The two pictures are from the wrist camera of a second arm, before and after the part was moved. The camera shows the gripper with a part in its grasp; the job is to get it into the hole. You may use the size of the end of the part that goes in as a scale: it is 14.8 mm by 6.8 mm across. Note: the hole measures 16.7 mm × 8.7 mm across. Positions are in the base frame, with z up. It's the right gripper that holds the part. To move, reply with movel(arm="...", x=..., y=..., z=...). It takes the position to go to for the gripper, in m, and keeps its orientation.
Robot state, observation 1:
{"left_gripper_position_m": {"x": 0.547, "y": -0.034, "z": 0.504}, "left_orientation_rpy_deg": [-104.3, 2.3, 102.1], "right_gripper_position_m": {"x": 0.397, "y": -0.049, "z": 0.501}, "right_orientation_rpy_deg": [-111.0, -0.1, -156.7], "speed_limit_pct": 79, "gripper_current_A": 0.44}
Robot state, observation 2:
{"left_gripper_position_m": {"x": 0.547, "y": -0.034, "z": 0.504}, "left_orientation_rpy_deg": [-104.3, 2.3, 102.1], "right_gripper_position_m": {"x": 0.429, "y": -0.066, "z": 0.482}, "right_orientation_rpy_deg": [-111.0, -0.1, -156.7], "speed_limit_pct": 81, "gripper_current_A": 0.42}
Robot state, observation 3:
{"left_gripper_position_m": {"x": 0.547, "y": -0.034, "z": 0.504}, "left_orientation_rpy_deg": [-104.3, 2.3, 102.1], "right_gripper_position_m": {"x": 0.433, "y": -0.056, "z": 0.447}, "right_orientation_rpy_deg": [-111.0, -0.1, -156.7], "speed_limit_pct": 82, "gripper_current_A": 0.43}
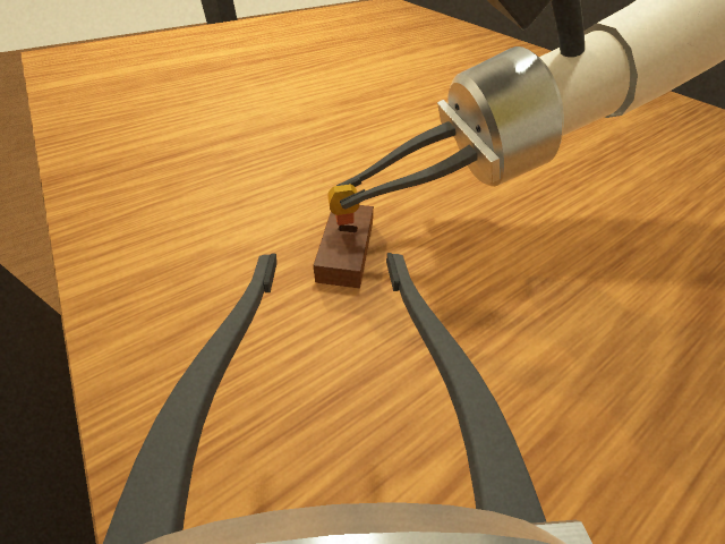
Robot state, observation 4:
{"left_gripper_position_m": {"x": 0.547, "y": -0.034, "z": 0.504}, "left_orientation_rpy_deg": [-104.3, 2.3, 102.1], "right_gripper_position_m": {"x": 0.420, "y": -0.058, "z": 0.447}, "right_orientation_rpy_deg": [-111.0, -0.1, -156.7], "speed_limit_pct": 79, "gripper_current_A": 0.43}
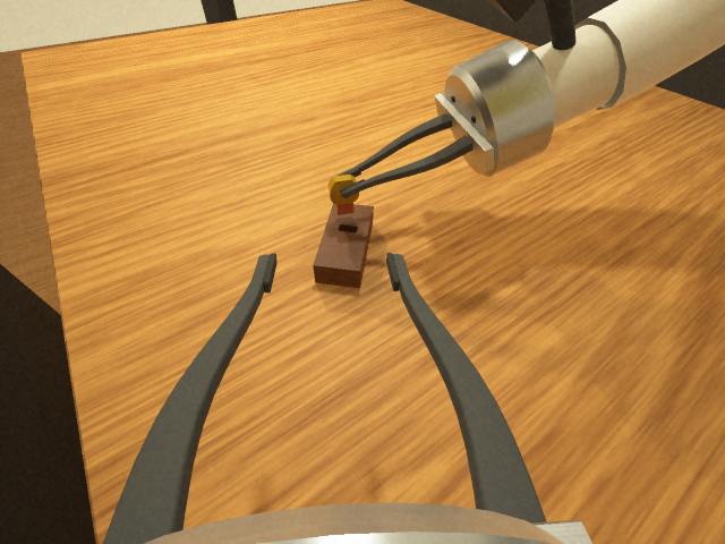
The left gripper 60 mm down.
movel(arm="left", x=0.547, y=-0.034, z=0.444)
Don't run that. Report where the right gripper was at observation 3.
{"x": 0.433, "y": -0.056, "z": 0.447}
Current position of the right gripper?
{"x": 0.420, "y": -0.058, "z": 0.447}
